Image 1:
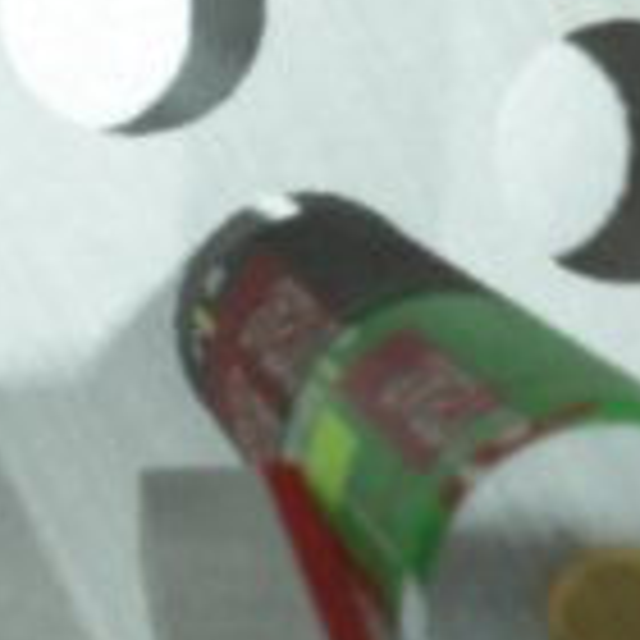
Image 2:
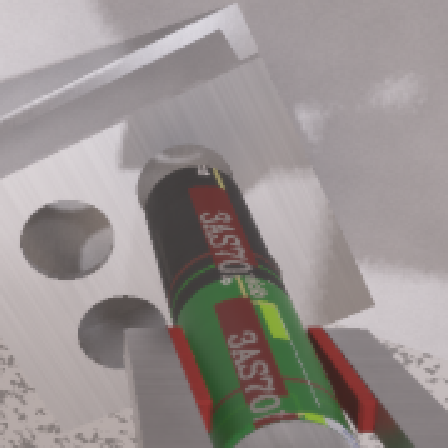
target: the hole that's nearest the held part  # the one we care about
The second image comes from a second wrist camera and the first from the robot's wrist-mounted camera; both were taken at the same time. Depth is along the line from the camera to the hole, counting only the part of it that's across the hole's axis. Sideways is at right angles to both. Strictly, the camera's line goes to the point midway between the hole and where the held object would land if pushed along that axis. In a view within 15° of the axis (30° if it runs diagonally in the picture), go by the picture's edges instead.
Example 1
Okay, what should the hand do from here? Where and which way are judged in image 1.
It's lined up and straight, so slide it straight in.
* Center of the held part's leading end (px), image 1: (326, 344)
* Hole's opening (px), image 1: (308, 324)
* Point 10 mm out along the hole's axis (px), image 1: (336, 349)
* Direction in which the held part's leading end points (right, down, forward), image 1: [0.00, 0.02, 1.00]
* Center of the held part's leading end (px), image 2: (193, 208)
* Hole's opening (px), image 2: (185, 187)
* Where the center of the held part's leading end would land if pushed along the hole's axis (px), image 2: (186, 187)
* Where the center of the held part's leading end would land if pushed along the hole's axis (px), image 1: (304, 324)
